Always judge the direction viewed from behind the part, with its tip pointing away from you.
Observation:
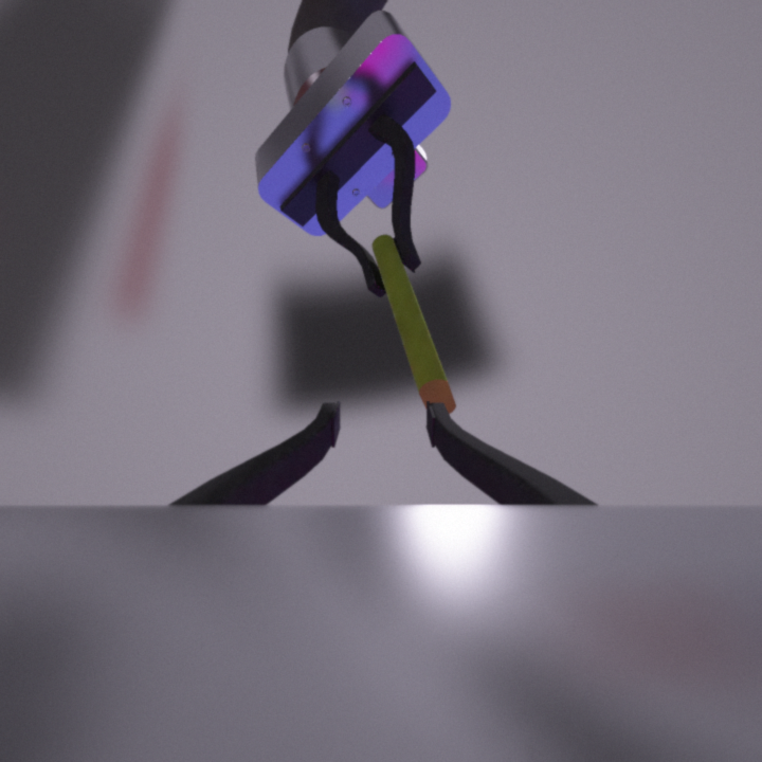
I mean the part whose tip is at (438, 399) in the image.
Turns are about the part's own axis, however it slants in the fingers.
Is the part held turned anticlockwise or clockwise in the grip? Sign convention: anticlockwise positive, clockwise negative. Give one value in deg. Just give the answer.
+24
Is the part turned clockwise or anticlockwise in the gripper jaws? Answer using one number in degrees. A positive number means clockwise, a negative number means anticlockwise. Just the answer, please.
-24
